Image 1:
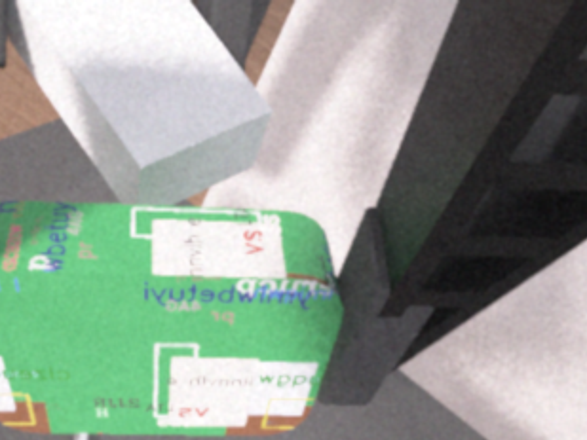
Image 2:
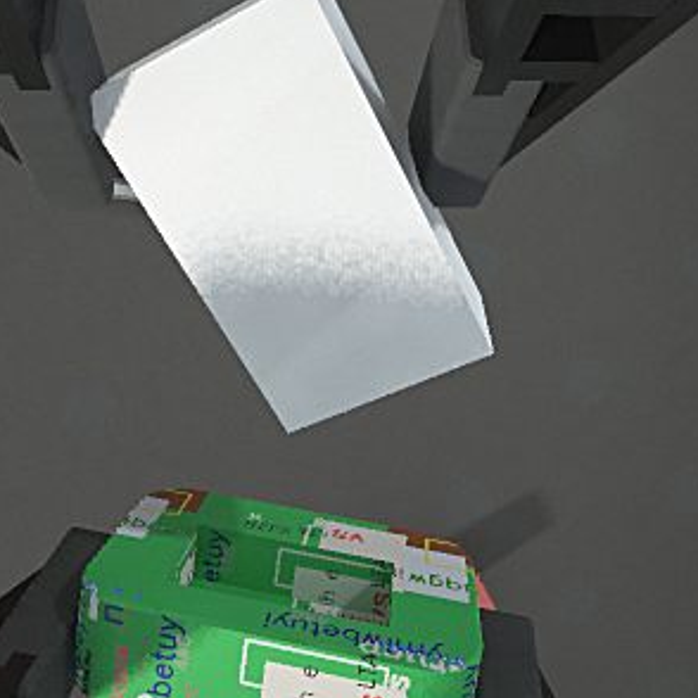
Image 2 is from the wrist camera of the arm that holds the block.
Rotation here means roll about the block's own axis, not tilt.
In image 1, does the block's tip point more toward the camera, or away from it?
Toward
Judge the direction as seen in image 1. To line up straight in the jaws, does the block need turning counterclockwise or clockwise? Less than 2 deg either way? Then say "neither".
Clockwise
